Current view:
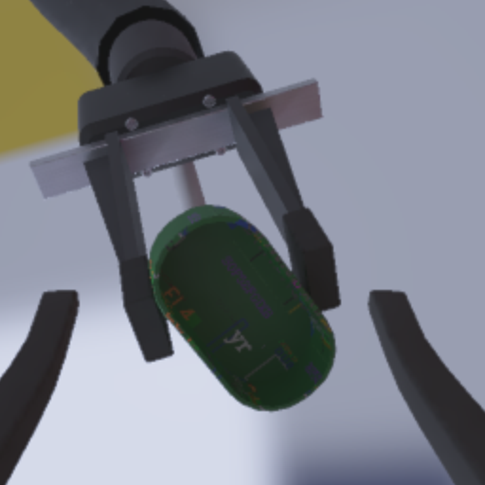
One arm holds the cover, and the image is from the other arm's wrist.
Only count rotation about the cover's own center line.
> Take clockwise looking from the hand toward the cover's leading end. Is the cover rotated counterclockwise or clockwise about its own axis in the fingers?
Clockwise
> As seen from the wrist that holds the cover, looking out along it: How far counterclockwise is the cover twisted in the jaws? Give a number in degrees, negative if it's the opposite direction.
-21
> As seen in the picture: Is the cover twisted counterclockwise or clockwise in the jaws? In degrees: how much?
21 degrees counterclockwise
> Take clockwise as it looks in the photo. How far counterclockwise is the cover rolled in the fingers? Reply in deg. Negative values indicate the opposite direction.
21
